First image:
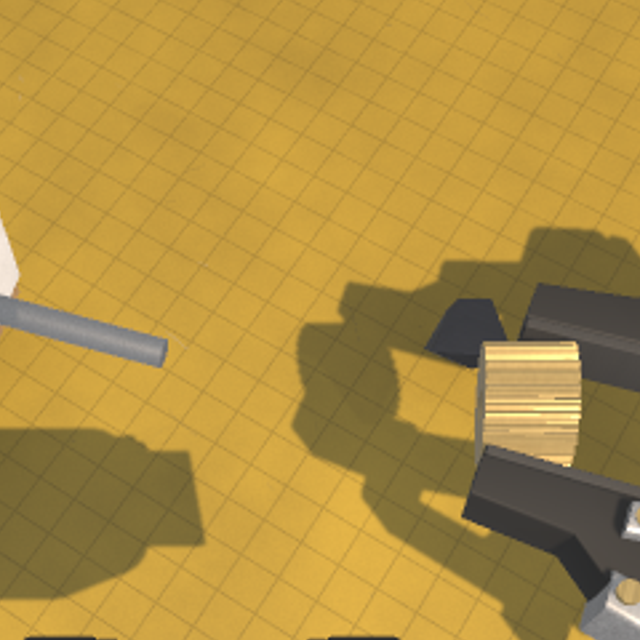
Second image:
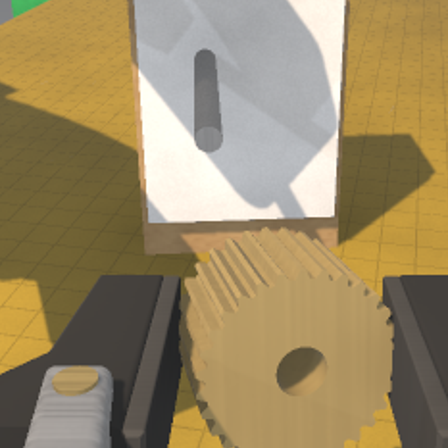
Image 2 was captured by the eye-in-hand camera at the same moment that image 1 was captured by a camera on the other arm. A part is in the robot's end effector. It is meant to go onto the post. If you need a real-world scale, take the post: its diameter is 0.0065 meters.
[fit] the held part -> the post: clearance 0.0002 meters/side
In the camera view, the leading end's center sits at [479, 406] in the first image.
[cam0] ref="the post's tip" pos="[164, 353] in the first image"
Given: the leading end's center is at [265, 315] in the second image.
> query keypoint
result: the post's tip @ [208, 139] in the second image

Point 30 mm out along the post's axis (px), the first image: [297, 390]
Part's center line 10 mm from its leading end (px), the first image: [530, 407]
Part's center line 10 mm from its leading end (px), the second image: [284, 345]
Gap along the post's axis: 68 mm
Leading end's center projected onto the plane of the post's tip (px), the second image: [239, 136]
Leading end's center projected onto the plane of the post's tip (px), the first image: [173, 325]
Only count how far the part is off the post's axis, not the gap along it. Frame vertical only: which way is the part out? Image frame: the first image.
Toward the top
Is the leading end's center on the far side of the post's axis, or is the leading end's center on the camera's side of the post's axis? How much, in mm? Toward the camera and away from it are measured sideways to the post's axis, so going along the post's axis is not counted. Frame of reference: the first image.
3 mm to the far side
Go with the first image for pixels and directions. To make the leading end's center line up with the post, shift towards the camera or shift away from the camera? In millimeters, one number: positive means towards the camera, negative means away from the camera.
3
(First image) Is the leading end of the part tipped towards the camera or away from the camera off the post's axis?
Away
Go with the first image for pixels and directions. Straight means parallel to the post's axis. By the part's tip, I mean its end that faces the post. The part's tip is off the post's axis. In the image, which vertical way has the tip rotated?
Down
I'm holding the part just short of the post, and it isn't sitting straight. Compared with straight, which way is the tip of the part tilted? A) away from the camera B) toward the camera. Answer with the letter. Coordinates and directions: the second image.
A
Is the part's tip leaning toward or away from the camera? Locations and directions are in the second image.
It's leaning away from the camera.
